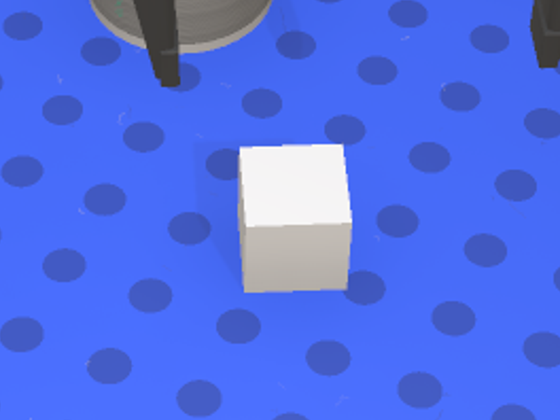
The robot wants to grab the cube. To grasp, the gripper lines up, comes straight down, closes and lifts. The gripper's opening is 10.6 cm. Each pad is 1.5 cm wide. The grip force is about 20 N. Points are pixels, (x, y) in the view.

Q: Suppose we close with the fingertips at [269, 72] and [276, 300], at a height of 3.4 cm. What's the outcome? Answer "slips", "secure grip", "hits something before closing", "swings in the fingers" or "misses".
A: secure grip
